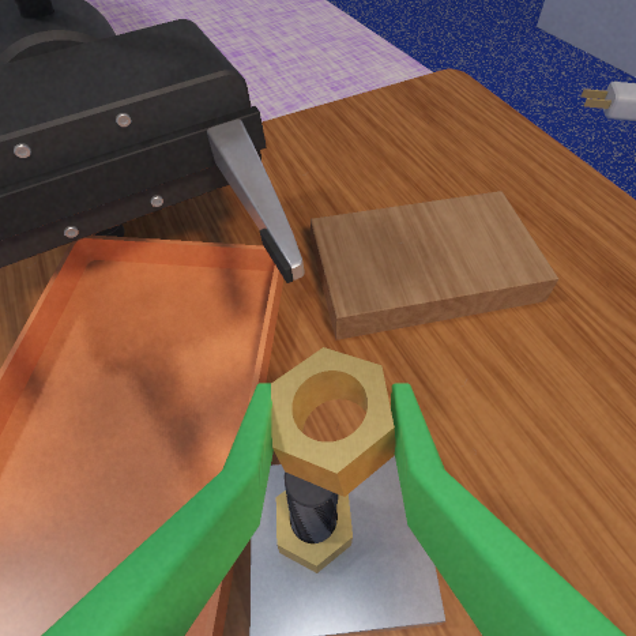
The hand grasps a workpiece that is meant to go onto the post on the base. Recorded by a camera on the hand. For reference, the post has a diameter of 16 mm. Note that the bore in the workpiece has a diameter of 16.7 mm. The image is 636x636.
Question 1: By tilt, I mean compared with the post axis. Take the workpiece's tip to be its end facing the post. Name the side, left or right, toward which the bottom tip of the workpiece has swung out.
right

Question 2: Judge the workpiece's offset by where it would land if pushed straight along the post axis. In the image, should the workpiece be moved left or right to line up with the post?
Left

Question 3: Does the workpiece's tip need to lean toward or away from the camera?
It needs to lean away from the camera.

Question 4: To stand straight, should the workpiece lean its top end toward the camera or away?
toward
